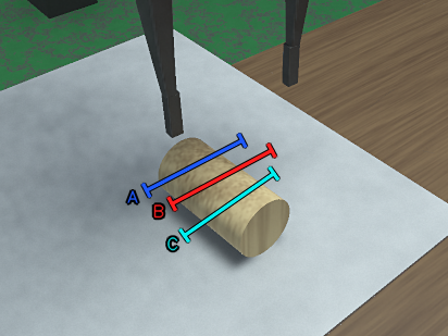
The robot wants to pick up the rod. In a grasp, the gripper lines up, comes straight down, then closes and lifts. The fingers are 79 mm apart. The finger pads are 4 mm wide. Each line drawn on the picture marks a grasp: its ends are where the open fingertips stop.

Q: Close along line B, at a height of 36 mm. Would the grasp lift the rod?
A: No
